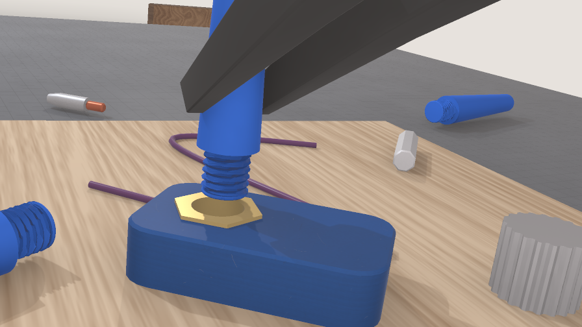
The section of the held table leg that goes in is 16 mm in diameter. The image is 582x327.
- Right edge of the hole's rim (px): (244, 208)

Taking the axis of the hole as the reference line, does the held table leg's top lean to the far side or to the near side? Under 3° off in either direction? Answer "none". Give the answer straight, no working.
none
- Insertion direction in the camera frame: [-0.11, 0.95, 0.29]

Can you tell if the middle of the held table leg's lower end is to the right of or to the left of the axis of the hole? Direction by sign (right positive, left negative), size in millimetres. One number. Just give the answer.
1.6
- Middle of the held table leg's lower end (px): (224, 192)
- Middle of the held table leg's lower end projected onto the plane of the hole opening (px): (223, 199)

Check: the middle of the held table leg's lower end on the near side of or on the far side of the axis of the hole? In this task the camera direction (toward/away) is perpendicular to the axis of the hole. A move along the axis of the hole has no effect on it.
Far side
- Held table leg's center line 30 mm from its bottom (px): (232, 104)
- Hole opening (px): (217, 206)
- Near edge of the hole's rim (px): (216, 216)
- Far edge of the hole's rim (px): (218, 197)
